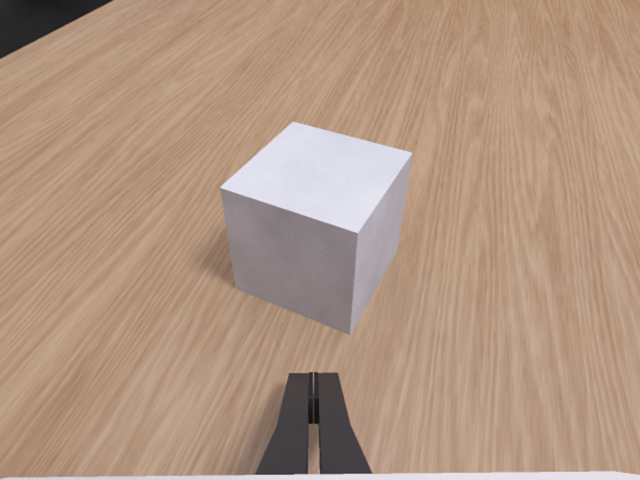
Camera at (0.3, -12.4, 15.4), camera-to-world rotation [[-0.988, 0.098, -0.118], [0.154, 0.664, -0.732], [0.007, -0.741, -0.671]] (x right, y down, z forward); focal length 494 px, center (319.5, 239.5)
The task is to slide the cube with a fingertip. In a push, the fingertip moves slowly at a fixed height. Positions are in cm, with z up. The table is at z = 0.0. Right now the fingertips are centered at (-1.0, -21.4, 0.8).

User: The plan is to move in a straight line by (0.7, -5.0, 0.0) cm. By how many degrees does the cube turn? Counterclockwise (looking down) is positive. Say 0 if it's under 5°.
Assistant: -13
